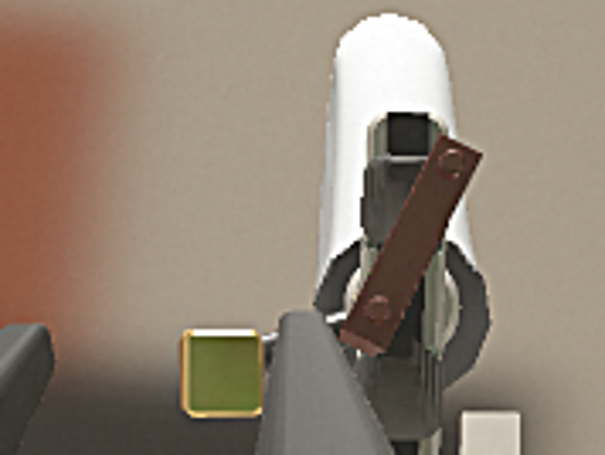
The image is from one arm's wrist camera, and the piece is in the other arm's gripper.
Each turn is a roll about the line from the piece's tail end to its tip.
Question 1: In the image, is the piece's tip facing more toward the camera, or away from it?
toward
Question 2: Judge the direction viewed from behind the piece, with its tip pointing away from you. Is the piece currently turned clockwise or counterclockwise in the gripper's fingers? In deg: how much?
24 degrees counterclockwise
